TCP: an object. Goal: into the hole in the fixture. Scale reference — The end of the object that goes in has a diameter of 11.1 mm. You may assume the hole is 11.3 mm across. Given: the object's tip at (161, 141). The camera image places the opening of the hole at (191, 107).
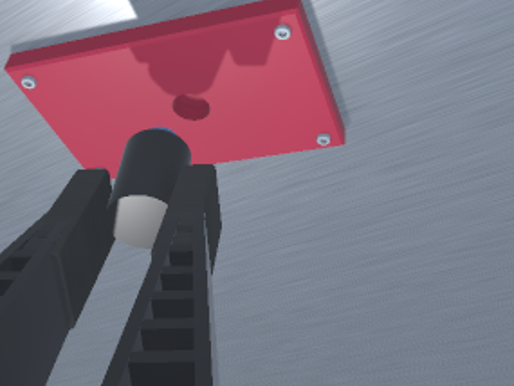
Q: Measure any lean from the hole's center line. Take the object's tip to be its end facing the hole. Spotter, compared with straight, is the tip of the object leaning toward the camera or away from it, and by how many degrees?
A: Away from the camera, 10°
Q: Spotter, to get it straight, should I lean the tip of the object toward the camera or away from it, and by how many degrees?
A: Toward the camera, 10°
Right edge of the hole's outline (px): (209, 111)
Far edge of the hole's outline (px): (188, 119)
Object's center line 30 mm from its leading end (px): (143, 218)
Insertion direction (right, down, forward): [0.07, -0.75, 0.66]
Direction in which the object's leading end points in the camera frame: [0.02, -0.63, 0.78]
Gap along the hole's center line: 0.0145 m
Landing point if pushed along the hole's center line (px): (169, 104)
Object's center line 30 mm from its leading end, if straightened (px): (139, 232)
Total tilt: 10 degrees
